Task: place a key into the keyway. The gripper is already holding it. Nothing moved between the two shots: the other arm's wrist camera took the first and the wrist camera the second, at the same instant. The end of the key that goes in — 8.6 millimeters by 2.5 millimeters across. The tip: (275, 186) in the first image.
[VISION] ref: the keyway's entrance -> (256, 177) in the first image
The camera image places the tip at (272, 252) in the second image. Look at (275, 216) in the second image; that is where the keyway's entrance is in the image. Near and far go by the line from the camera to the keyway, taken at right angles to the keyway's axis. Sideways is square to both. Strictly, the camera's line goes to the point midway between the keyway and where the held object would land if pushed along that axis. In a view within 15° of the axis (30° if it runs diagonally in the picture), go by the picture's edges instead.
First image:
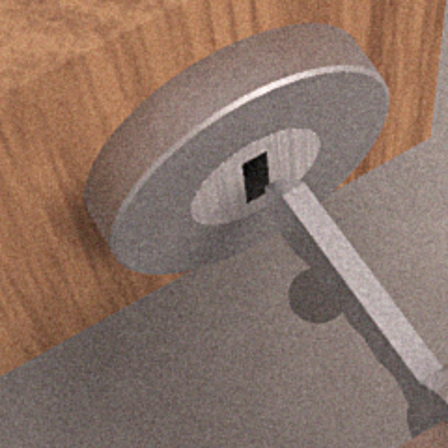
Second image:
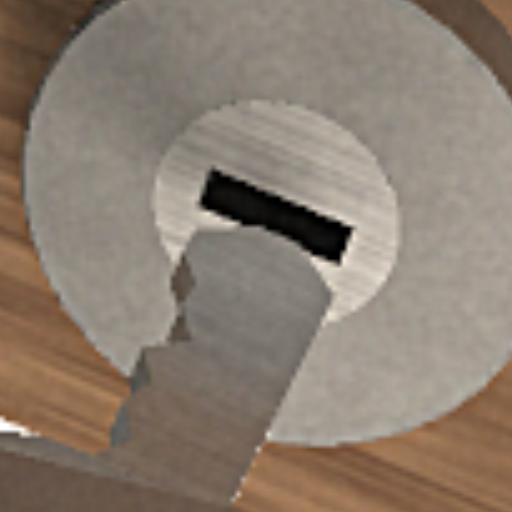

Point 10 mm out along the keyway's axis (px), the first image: (308, 257)
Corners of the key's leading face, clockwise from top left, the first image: (264, 186), (286, 173), (286, 186), (264, 198)
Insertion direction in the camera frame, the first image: [-0.51, -0.74, 0.43]
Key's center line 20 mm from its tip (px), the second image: (161, 450)
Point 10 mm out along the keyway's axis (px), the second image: (228, 299)
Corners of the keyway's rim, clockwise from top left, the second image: (211, 167), (354, 227), (339, 265), (197, 206)
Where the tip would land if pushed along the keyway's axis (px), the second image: (281, 235)
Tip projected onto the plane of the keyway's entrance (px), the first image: (264, 169)

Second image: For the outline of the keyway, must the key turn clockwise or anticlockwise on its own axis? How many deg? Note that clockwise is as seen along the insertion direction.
Anticlockwise, 3 degrees

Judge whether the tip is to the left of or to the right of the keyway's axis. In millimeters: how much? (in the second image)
Right, 0.8 mm

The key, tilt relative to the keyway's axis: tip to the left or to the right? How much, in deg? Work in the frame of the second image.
0 degrees

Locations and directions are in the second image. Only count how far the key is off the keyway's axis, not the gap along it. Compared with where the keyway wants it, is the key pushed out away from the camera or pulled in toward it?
Pushed out

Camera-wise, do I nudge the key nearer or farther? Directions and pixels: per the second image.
nearer

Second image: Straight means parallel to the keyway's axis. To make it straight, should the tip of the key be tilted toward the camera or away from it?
The tip should be tilted 3° away from the camera.

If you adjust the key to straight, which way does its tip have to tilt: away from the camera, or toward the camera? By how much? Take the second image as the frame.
Away from the camera, 3 degrees

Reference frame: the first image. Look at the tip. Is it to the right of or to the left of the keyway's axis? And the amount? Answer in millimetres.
Right, 1.1 mm
